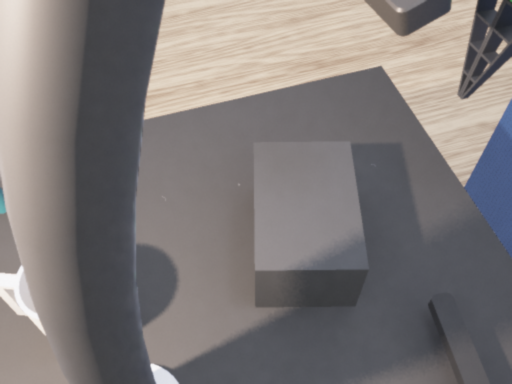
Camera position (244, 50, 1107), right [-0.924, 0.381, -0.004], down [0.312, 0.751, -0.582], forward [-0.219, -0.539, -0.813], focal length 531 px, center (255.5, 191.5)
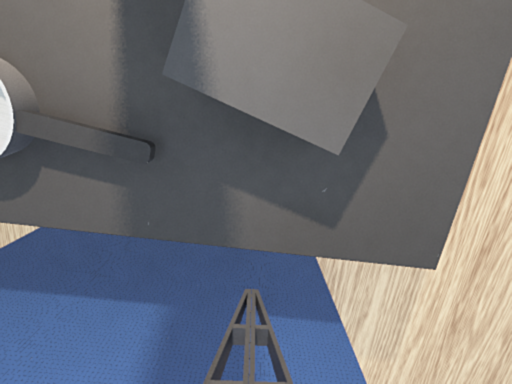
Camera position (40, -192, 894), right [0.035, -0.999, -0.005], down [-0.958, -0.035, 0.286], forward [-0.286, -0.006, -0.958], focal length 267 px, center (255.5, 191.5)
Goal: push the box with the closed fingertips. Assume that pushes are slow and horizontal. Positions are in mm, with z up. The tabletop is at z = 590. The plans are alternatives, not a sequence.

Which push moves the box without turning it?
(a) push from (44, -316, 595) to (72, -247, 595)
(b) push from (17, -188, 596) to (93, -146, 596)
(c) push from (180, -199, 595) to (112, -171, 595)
(a)
